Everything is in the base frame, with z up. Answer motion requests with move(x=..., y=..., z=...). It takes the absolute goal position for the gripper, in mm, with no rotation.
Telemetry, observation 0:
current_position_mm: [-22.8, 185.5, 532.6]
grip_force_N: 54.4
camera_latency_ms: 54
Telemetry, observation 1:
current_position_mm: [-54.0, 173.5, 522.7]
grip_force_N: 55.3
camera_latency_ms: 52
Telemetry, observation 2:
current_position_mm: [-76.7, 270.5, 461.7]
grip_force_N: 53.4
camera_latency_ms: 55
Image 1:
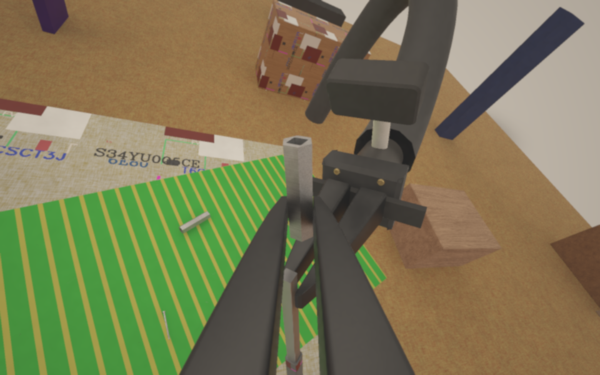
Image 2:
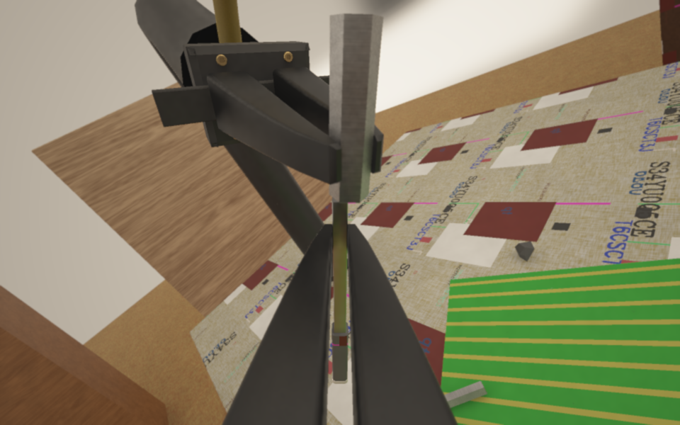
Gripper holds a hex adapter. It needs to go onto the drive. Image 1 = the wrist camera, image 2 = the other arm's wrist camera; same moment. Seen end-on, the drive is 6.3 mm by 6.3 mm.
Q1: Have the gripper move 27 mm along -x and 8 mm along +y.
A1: move(x=-103.7, y=278.5, z=461.7)
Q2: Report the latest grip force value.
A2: 53.4 N
